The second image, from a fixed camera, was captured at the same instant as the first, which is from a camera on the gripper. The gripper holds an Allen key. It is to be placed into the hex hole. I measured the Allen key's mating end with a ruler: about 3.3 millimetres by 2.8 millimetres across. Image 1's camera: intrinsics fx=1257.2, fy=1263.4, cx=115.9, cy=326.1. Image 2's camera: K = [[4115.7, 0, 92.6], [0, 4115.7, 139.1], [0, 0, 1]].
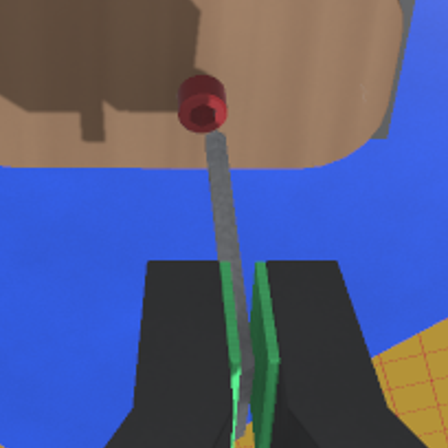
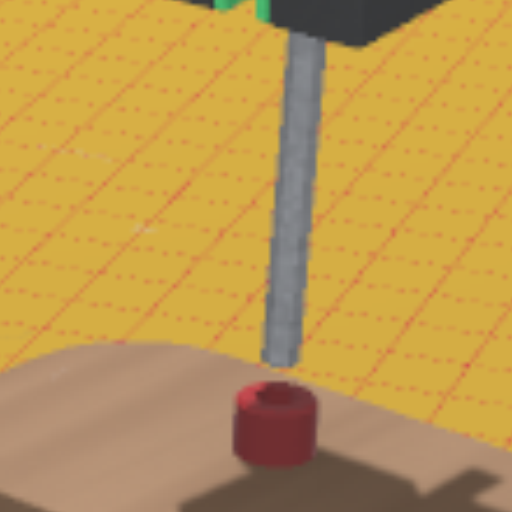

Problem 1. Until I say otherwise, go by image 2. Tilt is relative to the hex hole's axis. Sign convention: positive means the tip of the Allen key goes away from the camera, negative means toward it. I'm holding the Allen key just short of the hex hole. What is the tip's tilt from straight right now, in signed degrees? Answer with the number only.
-6

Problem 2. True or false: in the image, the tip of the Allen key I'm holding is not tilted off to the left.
False

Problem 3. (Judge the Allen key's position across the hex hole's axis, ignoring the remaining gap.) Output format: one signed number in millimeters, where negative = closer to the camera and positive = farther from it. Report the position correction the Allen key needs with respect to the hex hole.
-3.2

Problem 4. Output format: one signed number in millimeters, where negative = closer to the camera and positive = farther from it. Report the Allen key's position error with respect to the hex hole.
3.2

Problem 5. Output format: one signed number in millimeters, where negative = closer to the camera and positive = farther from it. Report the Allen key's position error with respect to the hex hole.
3.2
